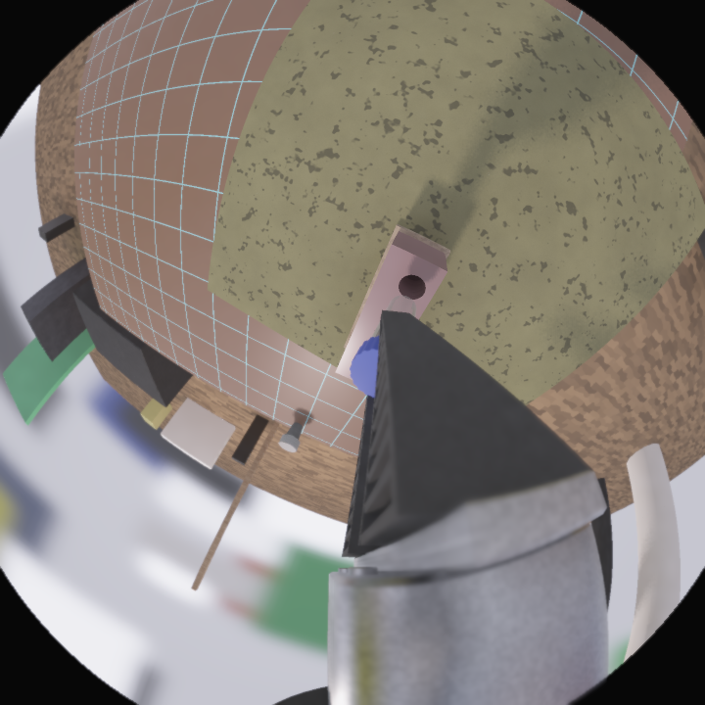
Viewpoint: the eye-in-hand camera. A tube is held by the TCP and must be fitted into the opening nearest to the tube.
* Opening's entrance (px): (412, 287)
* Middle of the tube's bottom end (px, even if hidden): (402, 308)
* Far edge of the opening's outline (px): (409, 299)
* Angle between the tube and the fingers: 20°
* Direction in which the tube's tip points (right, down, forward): [0.29, -0.48, 0.83]
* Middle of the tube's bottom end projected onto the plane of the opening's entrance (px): (405, 295)
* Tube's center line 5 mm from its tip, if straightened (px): (401, 312)

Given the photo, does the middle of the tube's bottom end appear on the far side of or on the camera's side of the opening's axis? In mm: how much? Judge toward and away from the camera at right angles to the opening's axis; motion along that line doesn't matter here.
6 mm to the far side

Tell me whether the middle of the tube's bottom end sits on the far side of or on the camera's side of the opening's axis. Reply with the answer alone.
Far side

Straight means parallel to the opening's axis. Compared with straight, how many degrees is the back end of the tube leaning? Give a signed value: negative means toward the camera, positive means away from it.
-10°
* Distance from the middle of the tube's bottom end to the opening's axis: 7 mm
